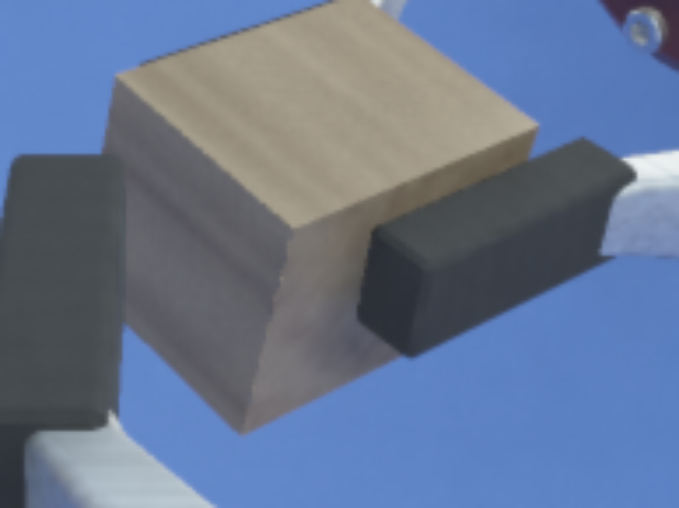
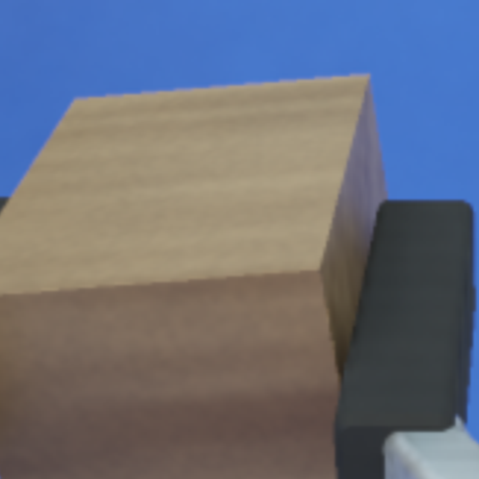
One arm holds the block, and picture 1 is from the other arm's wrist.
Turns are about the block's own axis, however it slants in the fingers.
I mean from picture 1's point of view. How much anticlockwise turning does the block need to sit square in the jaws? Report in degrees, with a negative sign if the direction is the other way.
5

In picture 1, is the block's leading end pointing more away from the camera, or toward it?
Toward

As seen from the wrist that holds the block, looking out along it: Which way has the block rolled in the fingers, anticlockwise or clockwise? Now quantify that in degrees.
Anticlockwise, 5°

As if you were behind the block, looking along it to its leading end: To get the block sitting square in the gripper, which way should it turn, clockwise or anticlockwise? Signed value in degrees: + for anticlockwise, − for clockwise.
-5

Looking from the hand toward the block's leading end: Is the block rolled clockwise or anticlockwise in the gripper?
Anticlockwise
